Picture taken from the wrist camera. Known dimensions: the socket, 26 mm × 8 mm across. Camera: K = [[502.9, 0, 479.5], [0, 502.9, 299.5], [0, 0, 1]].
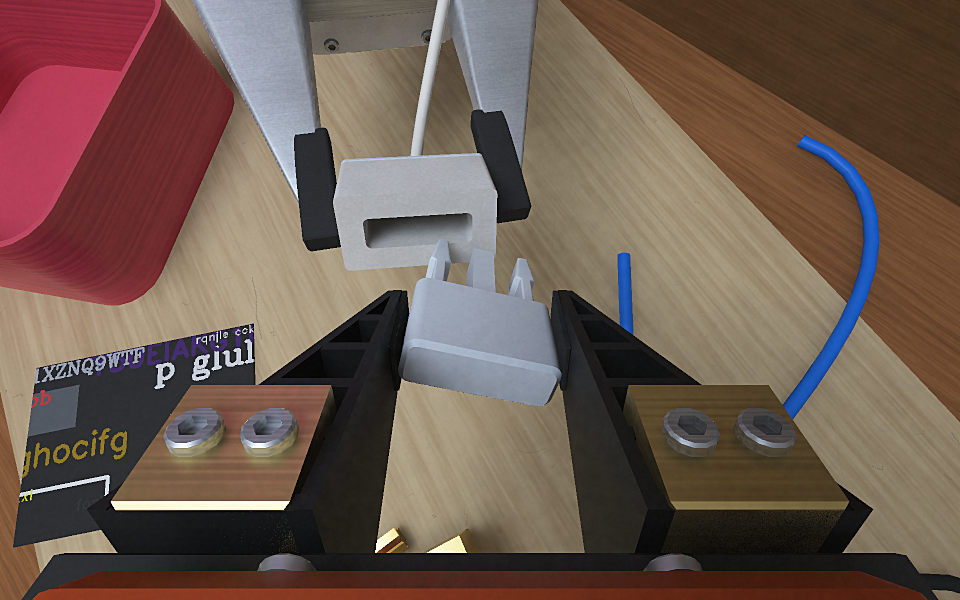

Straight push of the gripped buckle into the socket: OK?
Not yet. Tilt the gripped buckle's back end 8° right and 4° to the far side, pivoting on its tip. Twist it 15° counterclockwise, as seen from its back end. Move the gripped buckle 13.3 mm left and 10.6 mm to the near side. Then guide it straight in.
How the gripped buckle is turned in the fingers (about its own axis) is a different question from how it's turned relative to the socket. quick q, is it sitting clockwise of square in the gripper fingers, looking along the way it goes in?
yes
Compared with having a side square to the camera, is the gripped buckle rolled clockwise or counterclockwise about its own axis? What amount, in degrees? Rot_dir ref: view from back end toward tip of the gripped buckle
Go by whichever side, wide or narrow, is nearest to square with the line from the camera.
clockwise, 15°
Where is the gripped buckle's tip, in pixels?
(480, 261)
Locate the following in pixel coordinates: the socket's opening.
(419, 230)
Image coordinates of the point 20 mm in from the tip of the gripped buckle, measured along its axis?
(480, 306)
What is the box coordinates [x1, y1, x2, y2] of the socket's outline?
[362, 212, 472, 248]
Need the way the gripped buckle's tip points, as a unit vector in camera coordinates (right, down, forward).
[0.00, -0.55, 0.84]
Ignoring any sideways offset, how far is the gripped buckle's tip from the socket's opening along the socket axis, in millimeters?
1.9 mm
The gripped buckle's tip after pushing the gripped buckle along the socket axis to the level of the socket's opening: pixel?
(478, 257)
